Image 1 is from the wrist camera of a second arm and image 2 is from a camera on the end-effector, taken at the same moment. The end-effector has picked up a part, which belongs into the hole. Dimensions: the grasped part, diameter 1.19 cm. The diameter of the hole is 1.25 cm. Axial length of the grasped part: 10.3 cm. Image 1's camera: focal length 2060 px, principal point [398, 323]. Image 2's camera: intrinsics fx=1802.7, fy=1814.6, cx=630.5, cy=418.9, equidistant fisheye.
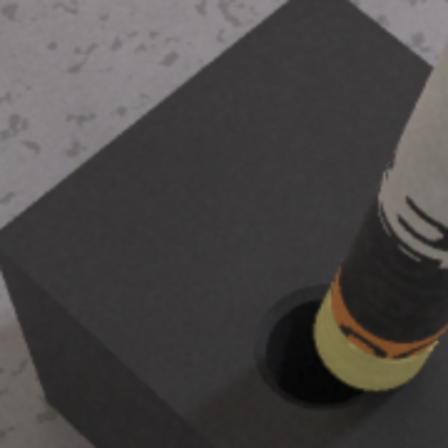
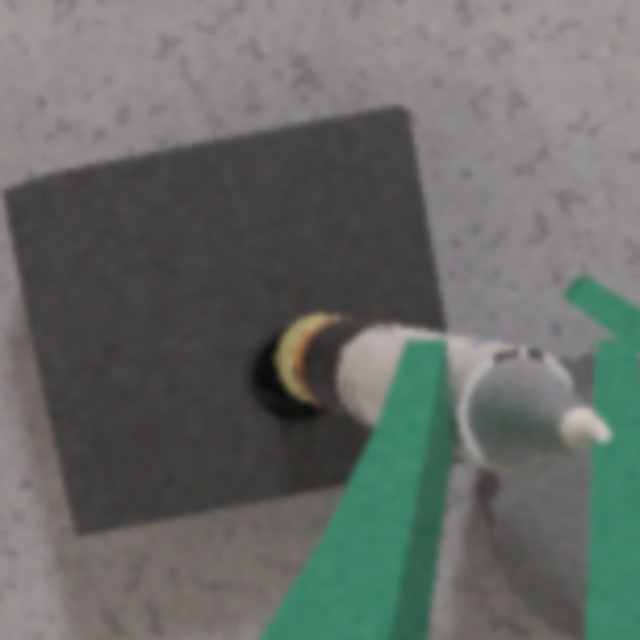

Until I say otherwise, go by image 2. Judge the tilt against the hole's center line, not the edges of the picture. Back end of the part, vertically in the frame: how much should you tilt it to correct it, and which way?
5°, down
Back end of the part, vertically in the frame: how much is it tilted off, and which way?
5°, up
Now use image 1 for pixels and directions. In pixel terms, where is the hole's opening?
[325, 346]
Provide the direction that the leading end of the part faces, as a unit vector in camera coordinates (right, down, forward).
[-0.20, 0.35, 0.92]
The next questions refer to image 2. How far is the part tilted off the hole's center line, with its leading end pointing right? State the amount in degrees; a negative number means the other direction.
-14
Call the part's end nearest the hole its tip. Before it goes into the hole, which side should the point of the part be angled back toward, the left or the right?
It should be angled back toward the right.
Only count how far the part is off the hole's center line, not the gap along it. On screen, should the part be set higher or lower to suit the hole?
lower
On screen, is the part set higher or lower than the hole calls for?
higher
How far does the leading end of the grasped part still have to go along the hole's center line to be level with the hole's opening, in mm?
3.1 mm
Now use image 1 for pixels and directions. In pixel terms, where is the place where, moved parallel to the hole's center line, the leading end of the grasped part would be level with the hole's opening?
[371, 352]
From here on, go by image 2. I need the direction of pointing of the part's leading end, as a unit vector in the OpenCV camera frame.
[-0.39, -0.09, 0.92]
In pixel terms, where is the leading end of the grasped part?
[319, 358]
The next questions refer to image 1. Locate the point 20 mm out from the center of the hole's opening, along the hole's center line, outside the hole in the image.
[316, 245]
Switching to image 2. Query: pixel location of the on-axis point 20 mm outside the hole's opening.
[291, 406]
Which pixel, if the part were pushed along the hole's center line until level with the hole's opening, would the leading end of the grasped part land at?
[319, 354]
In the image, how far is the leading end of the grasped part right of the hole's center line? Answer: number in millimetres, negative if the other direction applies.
+3.4
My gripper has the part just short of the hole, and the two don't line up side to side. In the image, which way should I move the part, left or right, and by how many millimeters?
Left, 3.4 mm
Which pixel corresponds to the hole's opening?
[295, 379]
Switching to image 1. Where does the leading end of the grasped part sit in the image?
[370, 338]
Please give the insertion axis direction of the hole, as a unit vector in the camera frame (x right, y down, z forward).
[0.01, 0.49, 0.87]
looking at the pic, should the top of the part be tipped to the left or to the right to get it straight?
left
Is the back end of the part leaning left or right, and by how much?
Right, 12°
